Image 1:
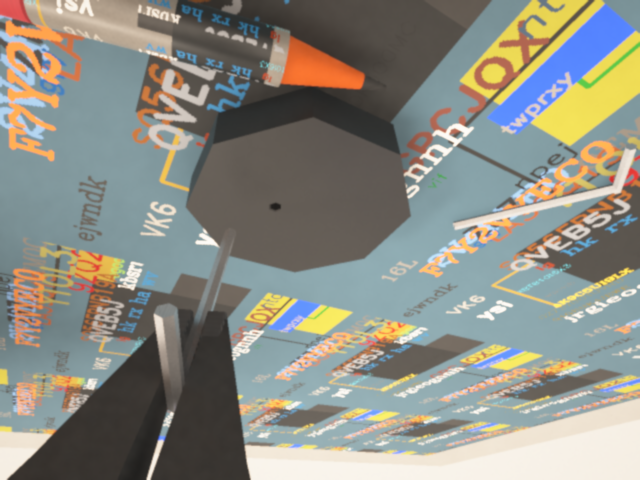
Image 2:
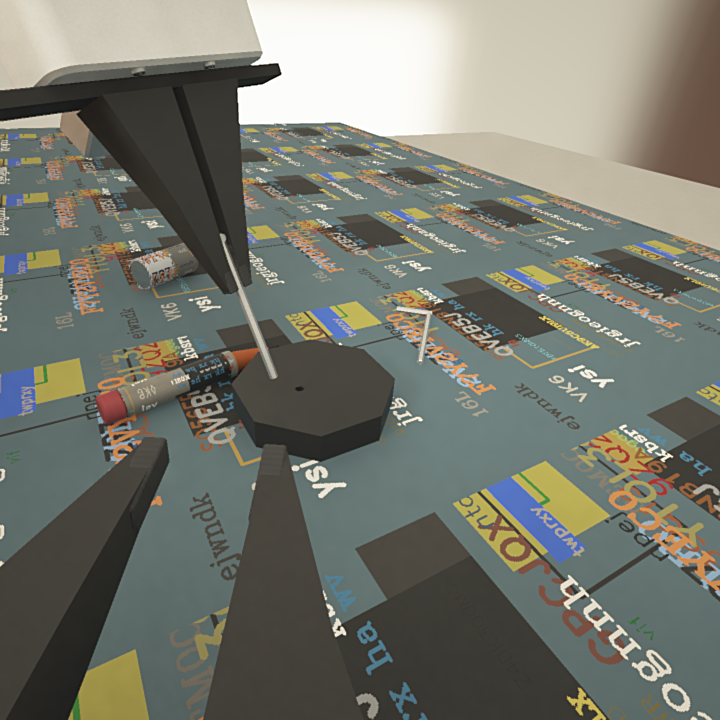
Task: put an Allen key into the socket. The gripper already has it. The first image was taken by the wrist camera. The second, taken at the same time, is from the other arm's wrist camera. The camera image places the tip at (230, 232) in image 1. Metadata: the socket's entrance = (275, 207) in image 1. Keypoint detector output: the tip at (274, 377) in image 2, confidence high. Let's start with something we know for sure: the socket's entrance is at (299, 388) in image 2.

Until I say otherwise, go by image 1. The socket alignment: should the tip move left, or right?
right

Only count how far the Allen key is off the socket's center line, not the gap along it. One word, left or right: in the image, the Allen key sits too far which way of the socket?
left
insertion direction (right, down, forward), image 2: [-0.06, 0.84, 0.55]

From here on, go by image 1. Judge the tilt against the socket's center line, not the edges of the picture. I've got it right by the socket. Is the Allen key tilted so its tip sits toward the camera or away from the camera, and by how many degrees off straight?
Tip away from the camera, 21°
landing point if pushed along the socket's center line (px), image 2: (275, 400)

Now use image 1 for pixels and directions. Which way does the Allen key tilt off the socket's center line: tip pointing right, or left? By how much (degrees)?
right, 5°

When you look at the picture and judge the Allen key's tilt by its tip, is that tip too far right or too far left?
The tip is too far right.
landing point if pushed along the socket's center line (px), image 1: (233, 202)
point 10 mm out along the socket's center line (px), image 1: (275, 226)
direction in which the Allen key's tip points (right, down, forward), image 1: [-0.02, -0.52, 0.85]
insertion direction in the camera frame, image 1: [-0.05, -0.80, 0.59]

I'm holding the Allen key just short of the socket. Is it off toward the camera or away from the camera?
It's off toward the camera.

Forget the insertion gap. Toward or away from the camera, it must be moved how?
Away from the camera
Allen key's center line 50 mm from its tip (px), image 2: (239, 289)
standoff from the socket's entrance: 15 mm
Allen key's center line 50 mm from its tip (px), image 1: (201, 321)

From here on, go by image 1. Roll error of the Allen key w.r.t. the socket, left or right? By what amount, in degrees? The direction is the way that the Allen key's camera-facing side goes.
Unclear from this view: somewhere between 16° left and 18° right. I'd look again from closer, or from another side.
